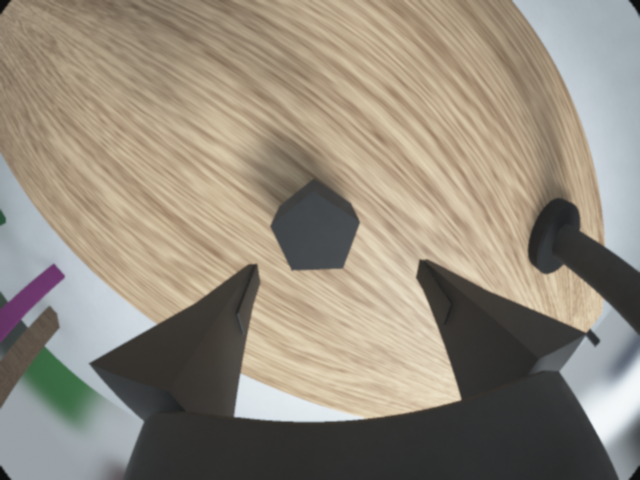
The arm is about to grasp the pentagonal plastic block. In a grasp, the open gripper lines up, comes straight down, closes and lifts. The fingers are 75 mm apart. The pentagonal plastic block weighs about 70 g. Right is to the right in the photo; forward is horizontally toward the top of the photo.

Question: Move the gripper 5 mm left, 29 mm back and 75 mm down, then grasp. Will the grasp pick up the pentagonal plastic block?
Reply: Yes

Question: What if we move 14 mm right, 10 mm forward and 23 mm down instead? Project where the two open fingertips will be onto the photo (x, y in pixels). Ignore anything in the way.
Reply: (292, 233) and (428, 230)

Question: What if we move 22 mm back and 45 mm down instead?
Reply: (276, 264) and (387, 261)
